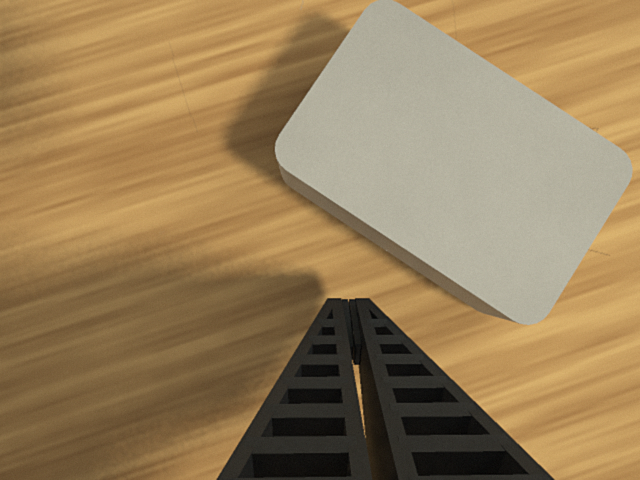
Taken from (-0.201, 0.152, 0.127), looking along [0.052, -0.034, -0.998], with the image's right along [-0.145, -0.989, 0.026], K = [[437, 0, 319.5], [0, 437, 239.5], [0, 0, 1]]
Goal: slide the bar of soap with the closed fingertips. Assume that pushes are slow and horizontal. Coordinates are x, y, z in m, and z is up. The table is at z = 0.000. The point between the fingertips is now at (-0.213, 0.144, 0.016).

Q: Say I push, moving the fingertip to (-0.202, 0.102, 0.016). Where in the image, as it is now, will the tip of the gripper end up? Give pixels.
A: (501, 240)

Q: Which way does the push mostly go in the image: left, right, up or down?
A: right

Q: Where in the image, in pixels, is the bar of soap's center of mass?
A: (441, 169)

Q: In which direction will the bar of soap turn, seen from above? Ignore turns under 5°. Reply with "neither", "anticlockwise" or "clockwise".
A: anticlockwise
